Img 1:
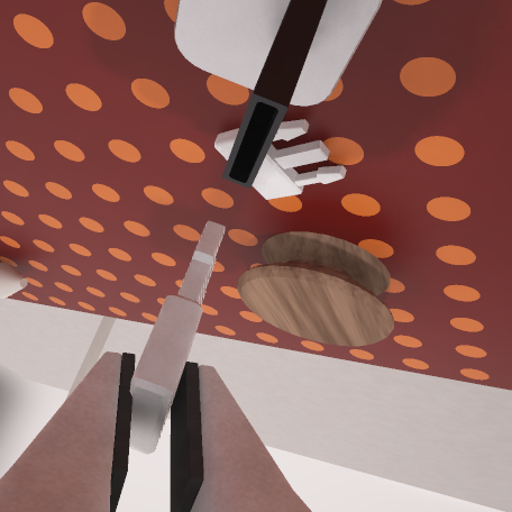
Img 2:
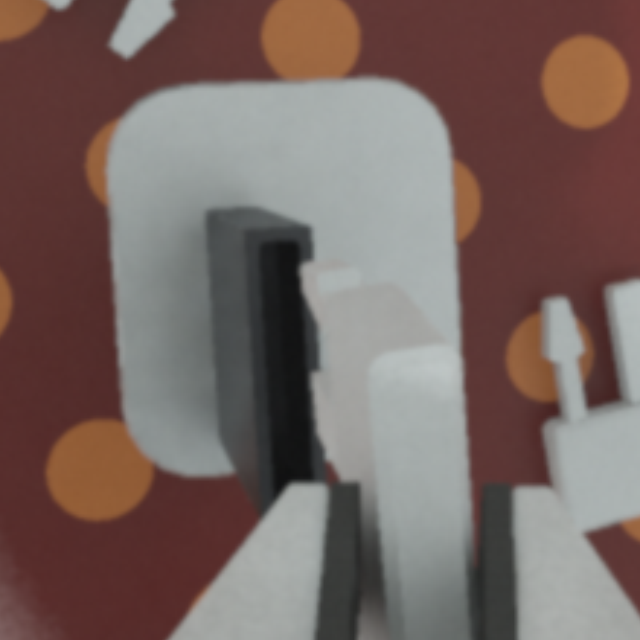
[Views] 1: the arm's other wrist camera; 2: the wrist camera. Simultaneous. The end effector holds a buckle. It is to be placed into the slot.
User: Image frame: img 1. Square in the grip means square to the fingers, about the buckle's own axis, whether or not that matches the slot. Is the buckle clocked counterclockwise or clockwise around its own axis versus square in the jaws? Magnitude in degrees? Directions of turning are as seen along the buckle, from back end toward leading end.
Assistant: 6° counterclockwise
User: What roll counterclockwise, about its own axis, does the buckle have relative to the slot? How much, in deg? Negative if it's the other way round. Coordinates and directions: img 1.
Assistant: 4
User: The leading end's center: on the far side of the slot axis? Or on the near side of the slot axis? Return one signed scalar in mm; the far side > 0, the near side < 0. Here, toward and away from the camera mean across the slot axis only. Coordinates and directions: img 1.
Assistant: 2.9
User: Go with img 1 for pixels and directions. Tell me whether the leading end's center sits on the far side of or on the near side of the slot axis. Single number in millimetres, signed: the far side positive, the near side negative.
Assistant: 2.9
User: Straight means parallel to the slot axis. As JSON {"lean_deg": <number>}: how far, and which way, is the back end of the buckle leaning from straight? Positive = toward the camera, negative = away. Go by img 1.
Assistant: {"lean_deg": 10}
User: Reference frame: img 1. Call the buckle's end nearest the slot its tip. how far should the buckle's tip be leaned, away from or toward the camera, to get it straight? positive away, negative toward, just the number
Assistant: -10°
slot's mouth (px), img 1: (251, 146)
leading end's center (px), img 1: (205, 261)
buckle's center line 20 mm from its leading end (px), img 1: (175, 338)
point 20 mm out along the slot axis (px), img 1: (224, 215)
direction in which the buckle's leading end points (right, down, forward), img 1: [0.30, -0.75, 0.59]
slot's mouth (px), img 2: (287, 375)
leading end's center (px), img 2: (333, 397)
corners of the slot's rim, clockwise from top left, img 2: (257, 241), (300, 238), (315, 506), (274, 511)
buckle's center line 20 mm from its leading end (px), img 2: (378, 478)
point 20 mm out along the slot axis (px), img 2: (315, 405)
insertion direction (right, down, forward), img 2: [-0.33, -0.05, 0.94]
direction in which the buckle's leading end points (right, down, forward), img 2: [-0.34, -0.22, 0.91]
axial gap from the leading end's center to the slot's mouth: 31.0 mm
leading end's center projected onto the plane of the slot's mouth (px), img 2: (286, 351)
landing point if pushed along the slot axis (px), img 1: (248, 152)
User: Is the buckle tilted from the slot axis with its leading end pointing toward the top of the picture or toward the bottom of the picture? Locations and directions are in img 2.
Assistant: up
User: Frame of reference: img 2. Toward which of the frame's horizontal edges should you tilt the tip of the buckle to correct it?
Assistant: Toward the bottom edge
